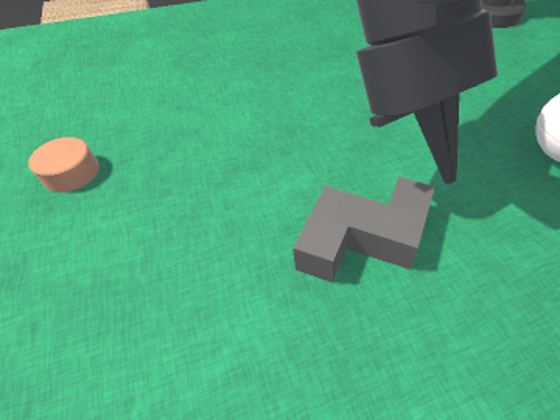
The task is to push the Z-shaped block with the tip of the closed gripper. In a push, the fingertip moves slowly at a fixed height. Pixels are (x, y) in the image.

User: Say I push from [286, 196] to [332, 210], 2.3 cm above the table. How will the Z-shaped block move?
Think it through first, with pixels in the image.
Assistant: In the image, it goes mostly right.
The center of mass is at [367, 227]. Projected to the push's height, it's at [368, 220].
The push's line passes through the center of mass.
Pushing right, through the center of mass, slides it with almost no turn.
Answer: It slides along with almost no turn.
